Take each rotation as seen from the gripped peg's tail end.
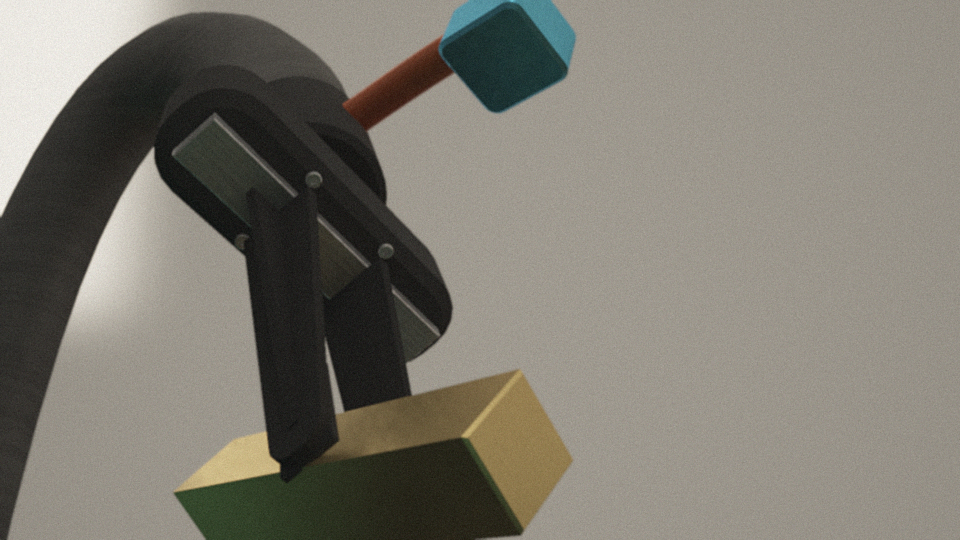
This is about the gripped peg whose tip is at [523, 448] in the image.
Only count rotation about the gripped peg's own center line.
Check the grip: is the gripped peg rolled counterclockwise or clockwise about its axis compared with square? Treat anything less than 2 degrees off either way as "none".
Counterclockwise
